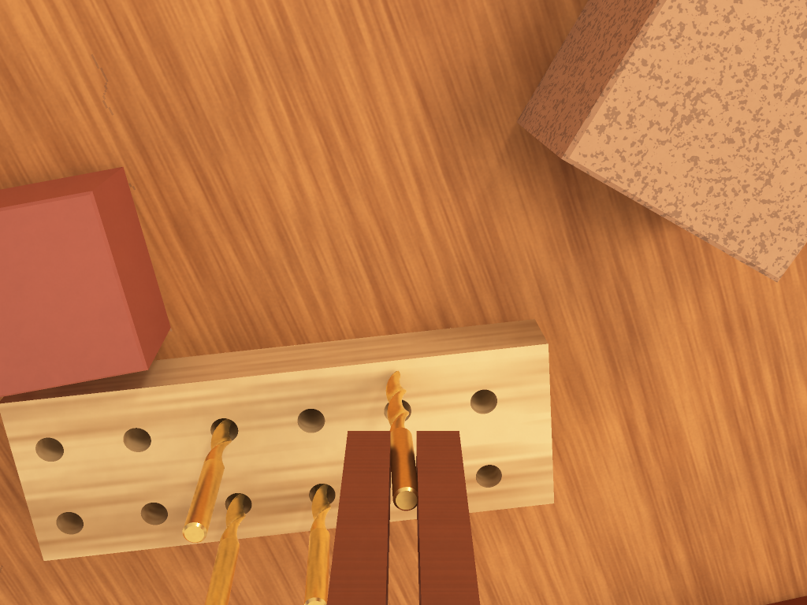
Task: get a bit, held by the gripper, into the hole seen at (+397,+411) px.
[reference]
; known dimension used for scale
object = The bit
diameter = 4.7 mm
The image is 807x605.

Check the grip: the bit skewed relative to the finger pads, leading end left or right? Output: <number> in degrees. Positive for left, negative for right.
3

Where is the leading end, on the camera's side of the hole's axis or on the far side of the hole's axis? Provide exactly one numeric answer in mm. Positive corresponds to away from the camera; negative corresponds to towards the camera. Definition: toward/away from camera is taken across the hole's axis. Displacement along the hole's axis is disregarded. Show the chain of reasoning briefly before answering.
Leading end at [395, 379], hole at [397, 411]
Gap along the axis ≈ 0.3 mm
Pushed straight in, it lands at [395, 379]
Its miss has a component of 32.2 px towards the camera
Scale that way ≈ 3.76 px/mm
Offset = 32.2 / 3.76 = 8.6 mm
=> -8.6

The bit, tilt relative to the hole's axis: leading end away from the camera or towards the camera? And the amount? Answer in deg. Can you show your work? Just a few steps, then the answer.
If it were straight, the bit would be seen about 26° from end-on
It's seen about 23° from end-on
Its rear end leans 26 - 23 = 3° towards the camera, so its leading end points away from the camera
=> 3 degrees away

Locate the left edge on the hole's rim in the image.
[384, 412]

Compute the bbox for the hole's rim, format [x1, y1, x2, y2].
[384, 399, 411, 423]

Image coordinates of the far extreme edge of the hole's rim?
[399, 423]

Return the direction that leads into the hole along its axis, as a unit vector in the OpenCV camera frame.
[-0.06, -0.35, 0.94]

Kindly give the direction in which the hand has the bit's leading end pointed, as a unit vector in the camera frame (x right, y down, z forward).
[-0.05, -0.30, 0.95]

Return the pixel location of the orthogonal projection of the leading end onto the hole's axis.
[397, 411]

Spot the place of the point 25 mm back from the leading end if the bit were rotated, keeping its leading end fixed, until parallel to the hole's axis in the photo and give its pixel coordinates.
[400, 431]
